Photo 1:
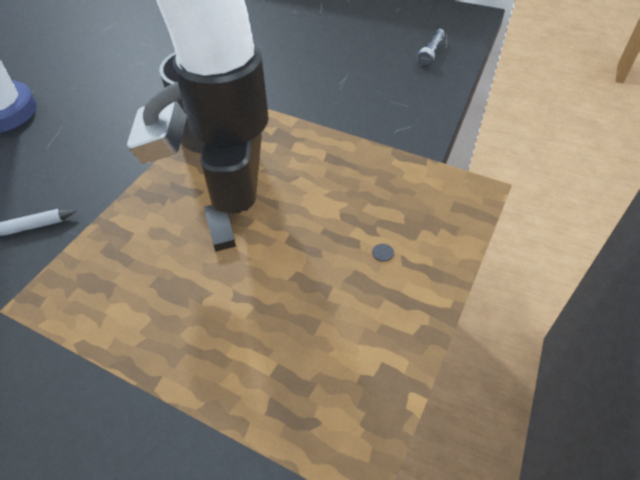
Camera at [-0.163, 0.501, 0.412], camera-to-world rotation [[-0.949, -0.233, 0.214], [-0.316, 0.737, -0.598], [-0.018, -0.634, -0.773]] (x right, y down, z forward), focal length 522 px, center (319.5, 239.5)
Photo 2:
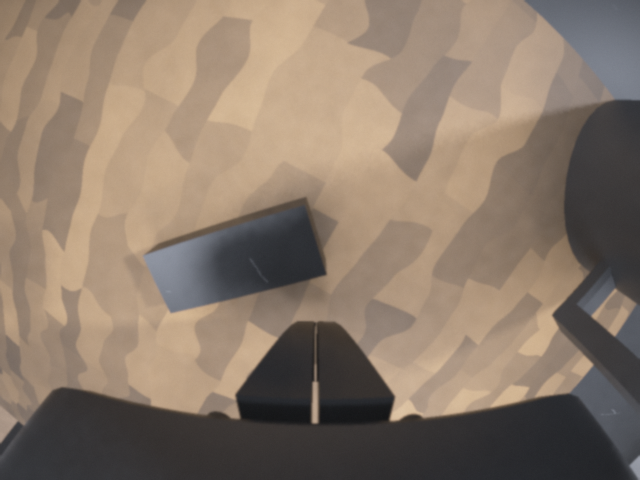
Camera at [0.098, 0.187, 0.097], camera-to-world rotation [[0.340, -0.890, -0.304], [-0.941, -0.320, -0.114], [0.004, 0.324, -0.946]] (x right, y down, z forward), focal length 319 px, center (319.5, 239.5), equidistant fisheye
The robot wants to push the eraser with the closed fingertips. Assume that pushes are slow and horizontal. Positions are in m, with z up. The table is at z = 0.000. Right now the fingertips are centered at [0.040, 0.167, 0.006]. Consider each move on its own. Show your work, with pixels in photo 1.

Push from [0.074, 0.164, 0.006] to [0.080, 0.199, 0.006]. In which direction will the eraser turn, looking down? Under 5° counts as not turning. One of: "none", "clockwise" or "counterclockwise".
Center of mass: [219, 226]
Path: [217, 197] to [198, 219]
Looking along the push, its line passes 0.025 m right of the center of mass.
Pushing on the right turns it counterclockwise.
Answer: counterclockwise

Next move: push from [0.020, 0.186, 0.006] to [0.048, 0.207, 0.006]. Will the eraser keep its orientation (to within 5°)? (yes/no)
Center of mass: [219, 226]
Path: [255, 223] to [222, 232]
Looking along the push, its line passes 0.010 m left of the center of mass.
Pushing on the left turns it clockwise.
Answer: no
